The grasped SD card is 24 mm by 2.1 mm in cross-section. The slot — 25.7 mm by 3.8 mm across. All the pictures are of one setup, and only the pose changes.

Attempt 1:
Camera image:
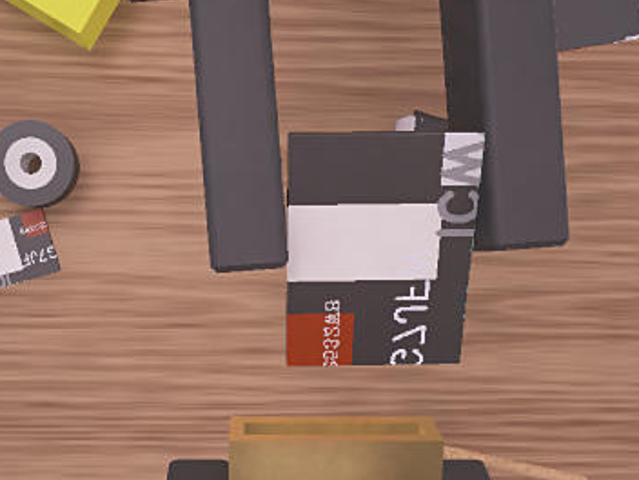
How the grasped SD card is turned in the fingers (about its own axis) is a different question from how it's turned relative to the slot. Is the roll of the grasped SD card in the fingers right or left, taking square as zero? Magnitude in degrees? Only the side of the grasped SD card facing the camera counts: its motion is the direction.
0°
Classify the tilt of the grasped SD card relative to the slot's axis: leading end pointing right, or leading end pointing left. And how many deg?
1° left
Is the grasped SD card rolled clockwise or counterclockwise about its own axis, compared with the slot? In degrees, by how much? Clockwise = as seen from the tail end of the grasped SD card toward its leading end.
1° counterclockwise
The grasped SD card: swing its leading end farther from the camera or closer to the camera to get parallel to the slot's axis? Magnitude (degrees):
8° closer

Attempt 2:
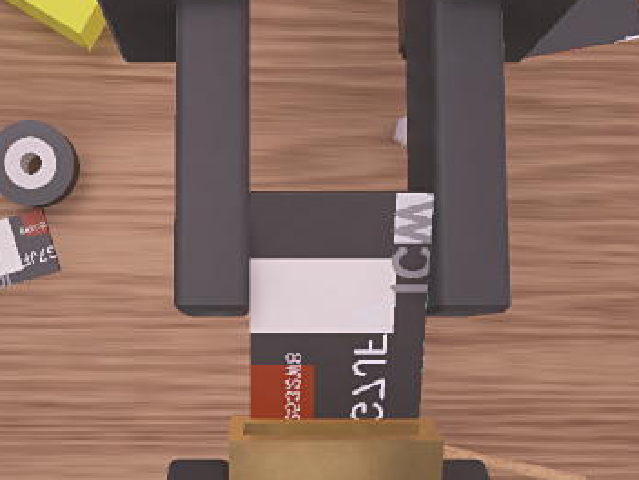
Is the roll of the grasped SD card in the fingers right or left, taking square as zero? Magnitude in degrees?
0°
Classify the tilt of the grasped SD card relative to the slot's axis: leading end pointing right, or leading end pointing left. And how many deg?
0°
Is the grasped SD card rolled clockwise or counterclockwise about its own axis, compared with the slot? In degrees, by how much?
0°
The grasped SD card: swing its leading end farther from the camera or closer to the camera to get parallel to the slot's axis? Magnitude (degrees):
0°

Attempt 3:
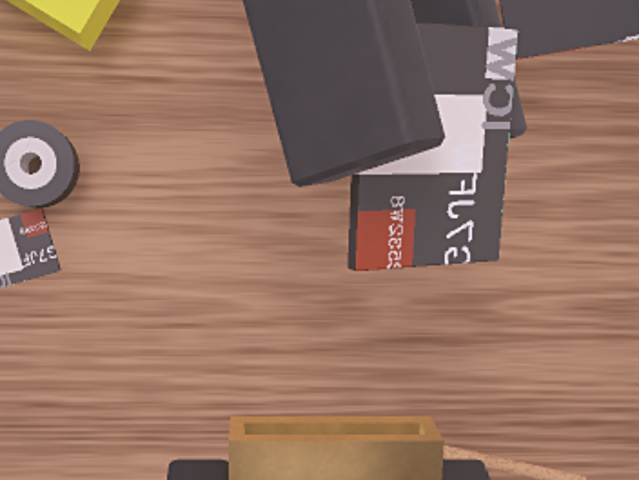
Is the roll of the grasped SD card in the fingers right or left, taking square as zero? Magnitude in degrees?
30° left
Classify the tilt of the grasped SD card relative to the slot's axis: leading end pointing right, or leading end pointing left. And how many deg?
0°
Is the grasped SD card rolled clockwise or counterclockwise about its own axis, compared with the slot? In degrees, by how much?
23° counterclockwise
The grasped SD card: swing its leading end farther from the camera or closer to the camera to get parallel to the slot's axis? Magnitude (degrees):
2° farther
